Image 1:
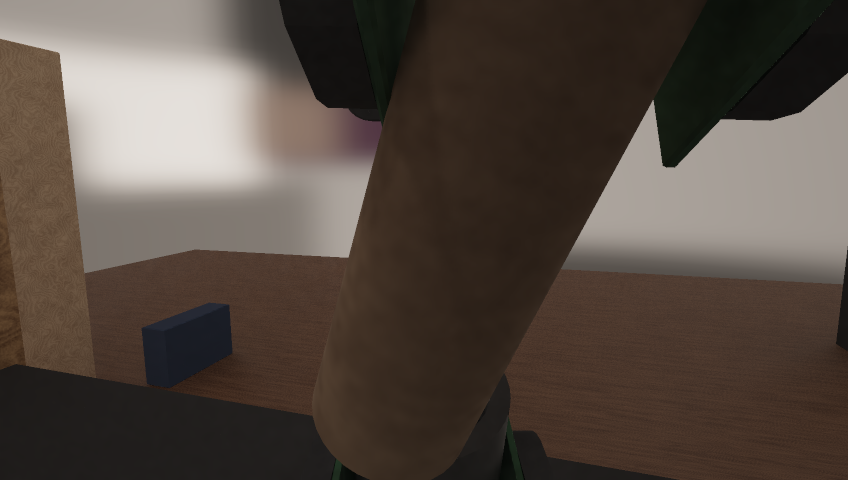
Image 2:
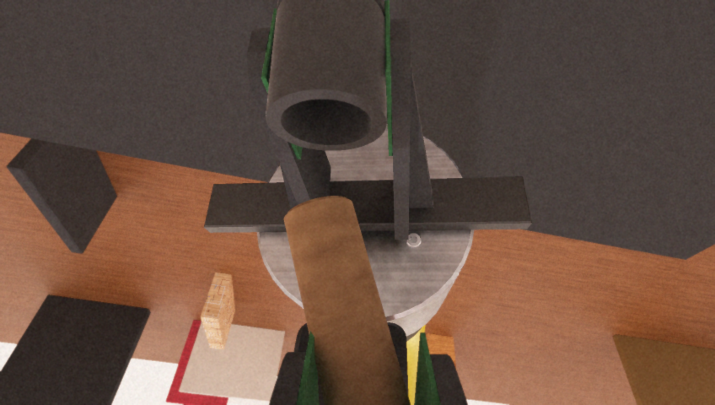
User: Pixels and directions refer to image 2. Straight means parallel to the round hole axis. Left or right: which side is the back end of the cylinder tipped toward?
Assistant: Right

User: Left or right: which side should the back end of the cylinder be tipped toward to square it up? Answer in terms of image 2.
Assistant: Left

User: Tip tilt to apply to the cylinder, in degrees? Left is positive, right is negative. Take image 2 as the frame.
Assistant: -16°

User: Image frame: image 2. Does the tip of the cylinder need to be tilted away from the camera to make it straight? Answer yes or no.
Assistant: no

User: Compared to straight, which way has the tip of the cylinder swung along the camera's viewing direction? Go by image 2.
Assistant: Away from the camera

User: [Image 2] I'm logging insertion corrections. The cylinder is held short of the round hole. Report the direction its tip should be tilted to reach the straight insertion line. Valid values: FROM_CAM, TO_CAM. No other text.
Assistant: TO_CAM

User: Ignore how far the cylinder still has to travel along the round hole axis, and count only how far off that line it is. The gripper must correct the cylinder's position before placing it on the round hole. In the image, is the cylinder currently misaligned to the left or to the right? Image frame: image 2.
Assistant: To the left

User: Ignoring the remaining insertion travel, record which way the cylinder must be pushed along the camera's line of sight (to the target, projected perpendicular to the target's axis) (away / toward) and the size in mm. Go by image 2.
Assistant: Toward, 13.2 mm
